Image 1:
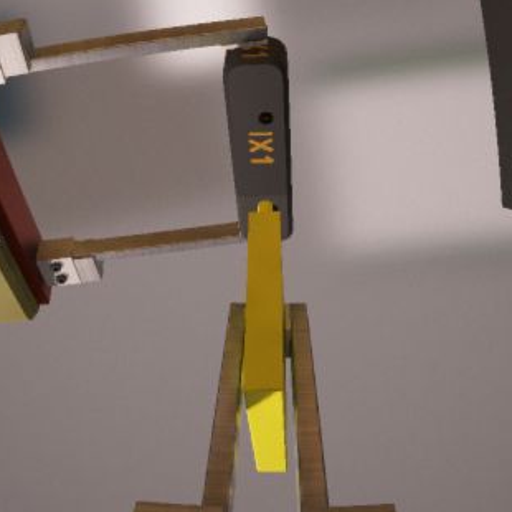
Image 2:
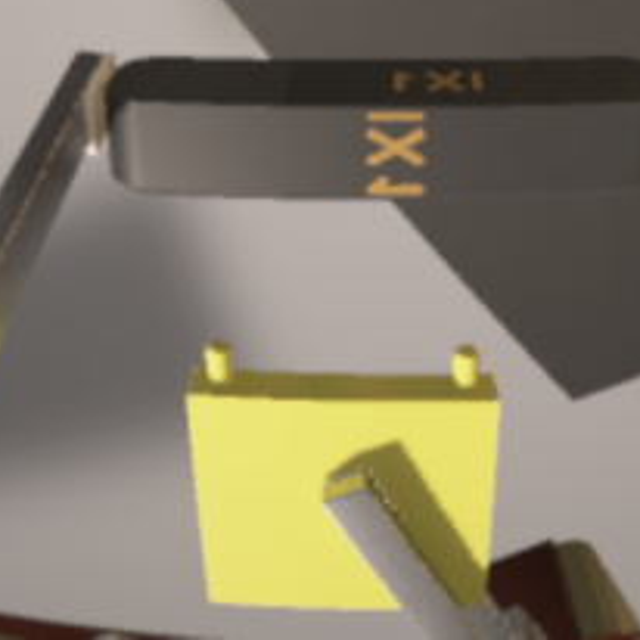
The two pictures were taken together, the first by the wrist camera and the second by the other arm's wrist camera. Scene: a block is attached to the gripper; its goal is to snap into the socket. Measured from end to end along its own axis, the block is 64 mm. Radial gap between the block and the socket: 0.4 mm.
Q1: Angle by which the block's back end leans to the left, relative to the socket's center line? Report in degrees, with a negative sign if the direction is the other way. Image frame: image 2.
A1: 0

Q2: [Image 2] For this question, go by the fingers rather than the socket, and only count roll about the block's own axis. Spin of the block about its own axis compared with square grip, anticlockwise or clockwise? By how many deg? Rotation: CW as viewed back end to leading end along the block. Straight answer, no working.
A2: Anticlockwise, 3°

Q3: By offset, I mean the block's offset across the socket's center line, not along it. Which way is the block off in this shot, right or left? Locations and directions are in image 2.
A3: It's off to the left.

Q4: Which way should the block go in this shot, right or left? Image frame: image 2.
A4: It should go right.
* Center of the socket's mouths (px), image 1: (268, 166)
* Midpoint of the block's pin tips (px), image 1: (268, 251)
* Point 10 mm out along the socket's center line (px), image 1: (268, 185)
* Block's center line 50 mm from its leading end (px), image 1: (268, 390)
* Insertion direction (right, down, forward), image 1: [0.02, -0.63, 0.78]
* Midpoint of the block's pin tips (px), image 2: (342, 348)
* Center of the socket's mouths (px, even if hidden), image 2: (381, 169)
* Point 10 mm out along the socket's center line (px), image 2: (381, 224)
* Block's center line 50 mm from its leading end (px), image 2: (346, 548)
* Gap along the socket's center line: 34.8 mm
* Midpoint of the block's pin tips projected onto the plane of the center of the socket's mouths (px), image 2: (339, 169)
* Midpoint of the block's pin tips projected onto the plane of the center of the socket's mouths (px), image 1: (269, 180)

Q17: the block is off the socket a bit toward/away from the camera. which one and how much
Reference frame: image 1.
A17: away, 6.6 mm

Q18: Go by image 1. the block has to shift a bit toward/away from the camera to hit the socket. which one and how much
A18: toward, 6.6 mm
